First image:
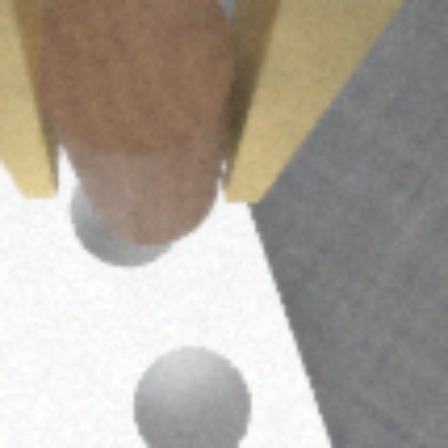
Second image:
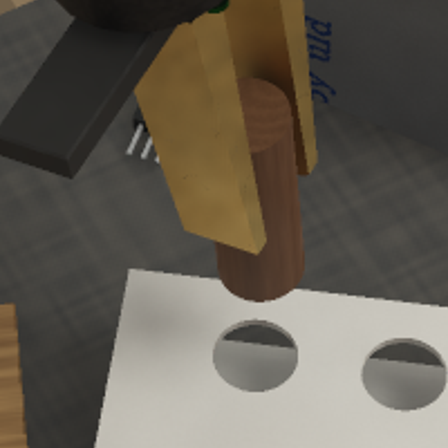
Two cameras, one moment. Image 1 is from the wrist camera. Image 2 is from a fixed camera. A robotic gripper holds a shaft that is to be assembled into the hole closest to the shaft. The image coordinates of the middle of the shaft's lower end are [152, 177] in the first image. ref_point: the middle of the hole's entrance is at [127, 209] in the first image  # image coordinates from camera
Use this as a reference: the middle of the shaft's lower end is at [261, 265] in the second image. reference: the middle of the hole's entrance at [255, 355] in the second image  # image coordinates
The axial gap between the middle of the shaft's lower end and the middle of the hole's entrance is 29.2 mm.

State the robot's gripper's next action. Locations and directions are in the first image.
Swing the shaft's upper end 2.7° right and 3.4° down in the image, pivoting on its leading end. Shift the shaft 4 mm left and 1 mm down in the image. Then slide it straight in.
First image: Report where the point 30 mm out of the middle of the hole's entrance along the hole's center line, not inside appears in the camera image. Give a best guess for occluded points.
[125, 182]
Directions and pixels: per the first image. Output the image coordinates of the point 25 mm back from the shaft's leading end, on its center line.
[144, 131]
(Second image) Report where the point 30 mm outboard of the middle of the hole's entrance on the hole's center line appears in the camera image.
[256, 277]
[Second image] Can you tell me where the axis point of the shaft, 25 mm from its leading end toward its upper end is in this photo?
[253, 196]
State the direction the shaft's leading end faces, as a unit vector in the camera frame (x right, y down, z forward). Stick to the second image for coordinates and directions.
[0.08, 0.48, 0.87]
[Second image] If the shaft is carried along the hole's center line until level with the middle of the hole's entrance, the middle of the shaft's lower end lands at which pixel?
[259, 341]
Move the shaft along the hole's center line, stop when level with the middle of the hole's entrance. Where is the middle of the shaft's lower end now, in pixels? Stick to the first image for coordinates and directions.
[149, 204]
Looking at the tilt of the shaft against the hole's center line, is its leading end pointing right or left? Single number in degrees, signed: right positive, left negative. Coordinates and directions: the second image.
4.3
